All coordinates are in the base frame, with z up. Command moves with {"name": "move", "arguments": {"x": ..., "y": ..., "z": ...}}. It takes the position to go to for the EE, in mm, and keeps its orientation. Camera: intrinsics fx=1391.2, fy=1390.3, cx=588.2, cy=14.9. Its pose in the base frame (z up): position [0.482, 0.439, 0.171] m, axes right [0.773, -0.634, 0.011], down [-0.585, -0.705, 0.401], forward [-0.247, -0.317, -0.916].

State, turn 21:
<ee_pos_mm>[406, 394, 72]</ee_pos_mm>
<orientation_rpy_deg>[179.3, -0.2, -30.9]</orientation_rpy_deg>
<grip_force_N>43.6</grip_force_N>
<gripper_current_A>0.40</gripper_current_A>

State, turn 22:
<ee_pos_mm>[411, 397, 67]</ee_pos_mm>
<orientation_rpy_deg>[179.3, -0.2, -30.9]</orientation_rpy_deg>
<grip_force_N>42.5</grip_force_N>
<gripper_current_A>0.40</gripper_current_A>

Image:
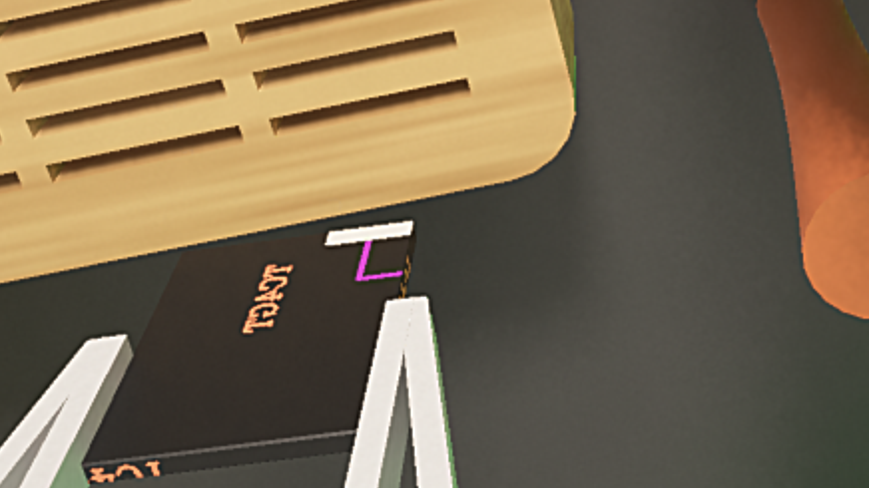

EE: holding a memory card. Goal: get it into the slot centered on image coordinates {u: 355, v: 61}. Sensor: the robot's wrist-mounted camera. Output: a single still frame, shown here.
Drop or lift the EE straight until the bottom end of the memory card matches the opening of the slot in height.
{"name": "move", "arguments": {"x": 411, "y": 397, "z": 41}}

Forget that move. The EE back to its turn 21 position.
{"name": "move", "arguments": {"x": 406, "y": 394, "z": 72}}

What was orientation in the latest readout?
[179.3, -0.2, -30.9]

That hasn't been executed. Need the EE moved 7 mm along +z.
{"name": "move", "arguments": {"x": 411, "y": 397, "z": 74}}
